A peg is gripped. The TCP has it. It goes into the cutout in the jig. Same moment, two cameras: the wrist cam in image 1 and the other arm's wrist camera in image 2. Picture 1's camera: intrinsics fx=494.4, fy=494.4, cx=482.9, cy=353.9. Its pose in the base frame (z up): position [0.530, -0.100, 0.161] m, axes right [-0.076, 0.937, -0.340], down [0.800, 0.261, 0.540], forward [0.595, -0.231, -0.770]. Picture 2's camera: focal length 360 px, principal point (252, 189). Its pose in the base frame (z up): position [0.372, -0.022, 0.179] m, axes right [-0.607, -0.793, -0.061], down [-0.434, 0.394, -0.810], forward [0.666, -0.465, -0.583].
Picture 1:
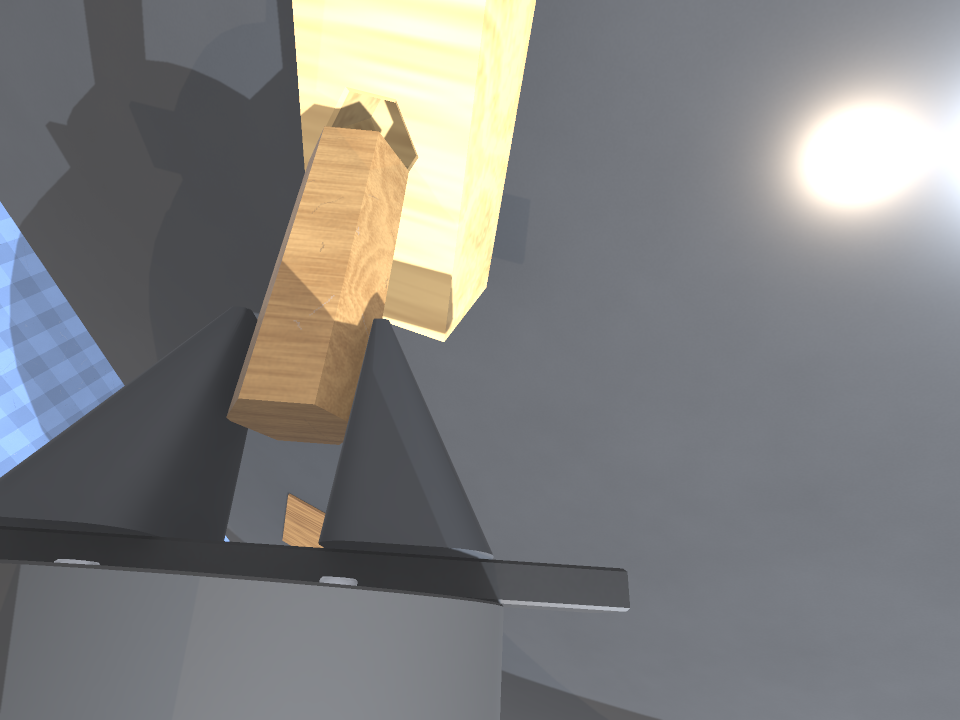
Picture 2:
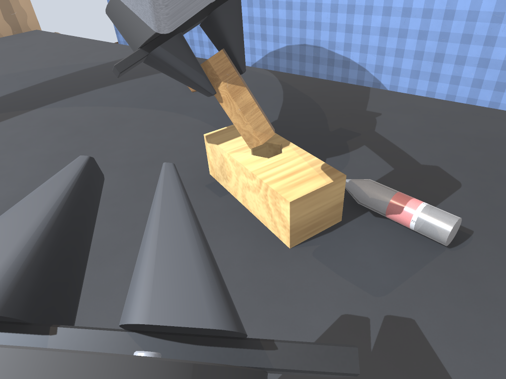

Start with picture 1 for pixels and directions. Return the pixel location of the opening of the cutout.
(370, 144)
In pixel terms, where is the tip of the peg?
(358, 166)
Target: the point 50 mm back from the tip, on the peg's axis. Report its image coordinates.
(316, 333)
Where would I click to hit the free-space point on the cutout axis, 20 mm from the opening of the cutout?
(325, 162)
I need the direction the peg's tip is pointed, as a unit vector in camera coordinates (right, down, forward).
[0.06, -0.88, 0.48]
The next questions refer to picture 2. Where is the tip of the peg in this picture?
(262, 139)
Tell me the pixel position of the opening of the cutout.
(267, 149)
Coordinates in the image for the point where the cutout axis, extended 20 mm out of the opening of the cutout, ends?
(265, 125)
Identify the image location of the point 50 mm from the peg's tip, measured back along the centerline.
(226, 82)
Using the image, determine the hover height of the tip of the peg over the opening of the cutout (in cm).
0.76 cm
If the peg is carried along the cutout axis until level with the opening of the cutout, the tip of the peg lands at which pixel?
(263, 147)
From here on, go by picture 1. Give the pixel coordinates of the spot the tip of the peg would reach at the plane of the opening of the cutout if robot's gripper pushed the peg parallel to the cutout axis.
(374, 159)
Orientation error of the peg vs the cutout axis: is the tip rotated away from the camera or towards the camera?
away
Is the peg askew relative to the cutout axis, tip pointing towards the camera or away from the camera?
away
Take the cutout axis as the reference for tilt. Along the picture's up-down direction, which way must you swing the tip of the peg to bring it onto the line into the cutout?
Downward
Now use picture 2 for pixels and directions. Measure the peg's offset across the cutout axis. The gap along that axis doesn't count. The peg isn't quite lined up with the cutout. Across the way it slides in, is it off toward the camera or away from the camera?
away
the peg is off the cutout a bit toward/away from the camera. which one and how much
away, 2.4 mm
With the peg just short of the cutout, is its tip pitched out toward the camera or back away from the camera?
Out toward the camera
